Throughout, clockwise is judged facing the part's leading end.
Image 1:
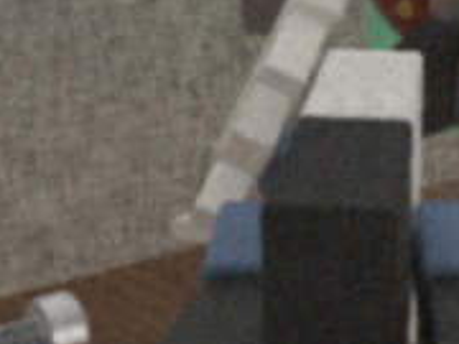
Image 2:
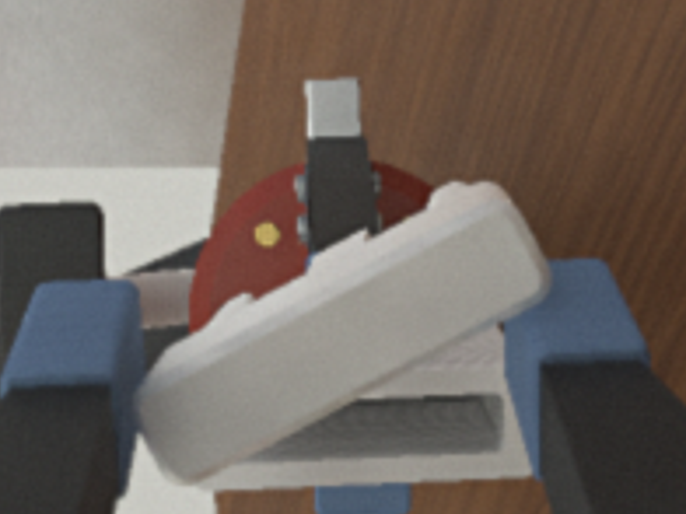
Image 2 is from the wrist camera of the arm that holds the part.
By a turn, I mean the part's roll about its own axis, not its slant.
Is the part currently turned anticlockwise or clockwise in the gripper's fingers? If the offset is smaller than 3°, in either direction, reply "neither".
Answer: Clockwise

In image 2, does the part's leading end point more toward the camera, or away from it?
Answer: Away
